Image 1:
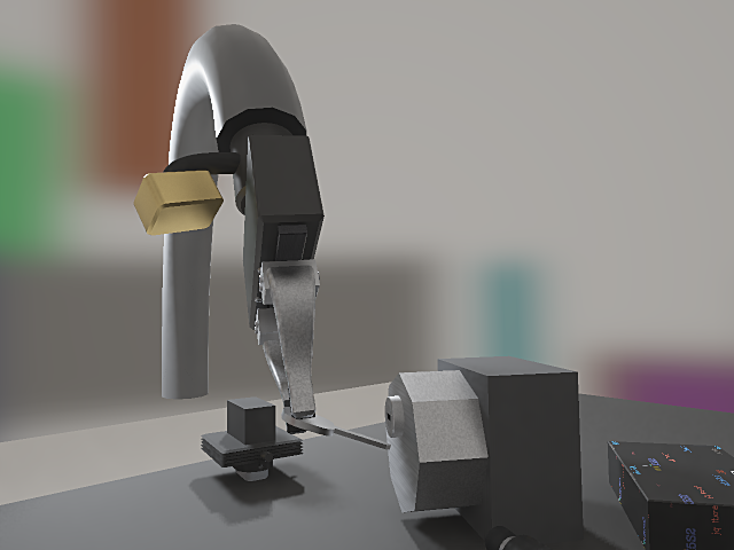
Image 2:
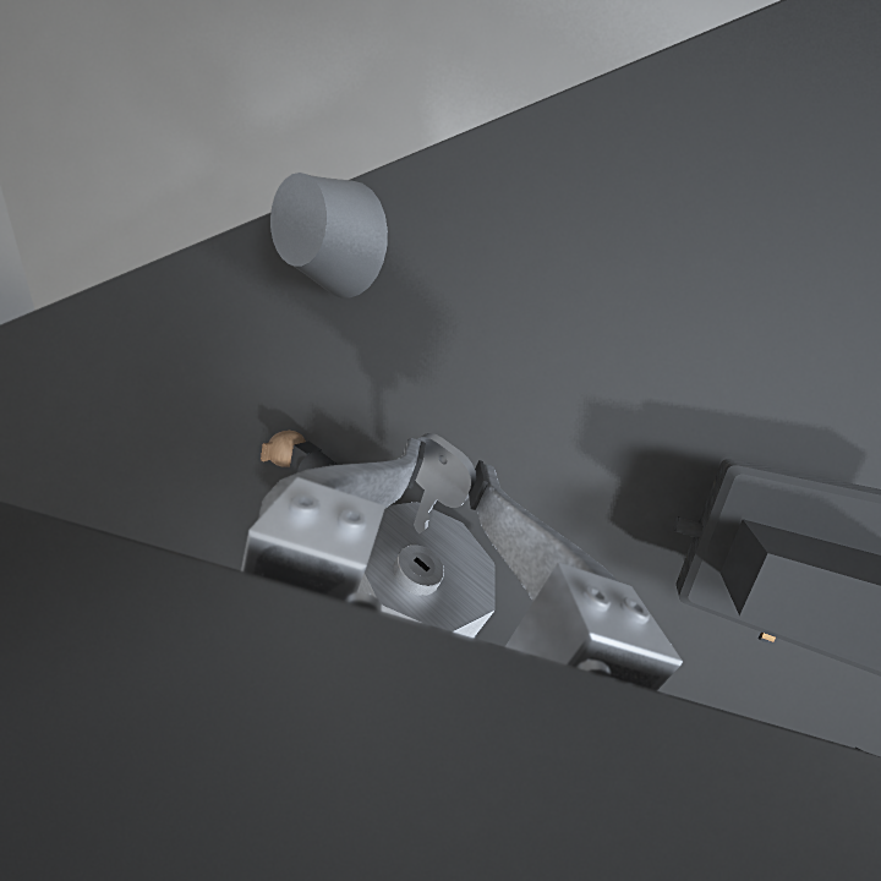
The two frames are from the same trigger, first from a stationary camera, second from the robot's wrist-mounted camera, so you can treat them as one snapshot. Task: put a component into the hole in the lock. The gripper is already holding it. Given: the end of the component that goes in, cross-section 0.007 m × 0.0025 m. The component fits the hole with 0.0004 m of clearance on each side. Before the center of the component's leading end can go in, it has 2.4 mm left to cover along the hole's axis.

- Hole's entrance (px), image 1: [388, 417]
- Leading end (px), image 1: [389, 447]
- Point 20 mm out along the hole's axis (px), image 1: [353, 419]
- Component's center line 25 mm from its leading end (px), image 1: [345, 432]
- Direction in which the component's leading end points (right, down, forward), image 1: [0.93, 0.34, 0.14]
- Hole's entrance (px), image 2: [421, 564]
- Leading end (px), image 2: [419, 530]
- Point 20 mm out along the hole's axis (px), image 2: [440, 532]
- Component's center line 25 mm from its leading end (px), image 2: [429, 501]
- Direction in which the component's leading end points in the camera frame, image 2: [-0.22, 0.69, 0.69]
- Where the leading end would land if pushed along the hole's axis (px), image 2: [417, 534]
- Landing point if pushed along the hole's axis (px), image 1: [394, 446]

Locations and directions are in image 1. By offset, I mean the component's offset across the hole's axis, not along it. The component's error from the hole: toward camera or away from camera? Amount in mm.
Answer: Toward camera, 8.1 mm.

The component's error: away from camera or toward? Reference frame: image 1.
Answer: Toward the camera.

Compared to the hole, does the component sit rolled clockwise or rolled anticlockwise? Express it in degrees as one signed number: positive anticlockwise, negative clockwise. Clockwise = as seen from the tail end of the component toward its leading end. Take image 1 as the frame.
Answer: -1.0

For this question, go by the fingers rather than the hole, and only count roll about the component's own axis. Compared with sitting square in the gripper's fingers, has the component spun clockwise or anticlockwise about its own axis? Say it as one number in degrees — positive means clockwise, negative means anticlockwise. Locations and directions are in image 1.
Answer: 29.0

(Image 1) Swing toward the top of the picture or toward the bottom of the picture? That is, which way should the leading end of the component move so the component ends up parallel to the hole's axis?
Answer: Up

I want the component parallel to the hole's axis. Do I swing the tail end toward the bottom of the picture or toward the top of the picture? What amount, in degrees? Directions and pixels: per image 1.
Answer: Down, 20.0 deg

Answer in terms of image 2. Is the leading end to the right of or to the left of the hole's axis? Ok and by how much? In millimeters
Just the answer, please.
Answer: Left, 8.3 mm
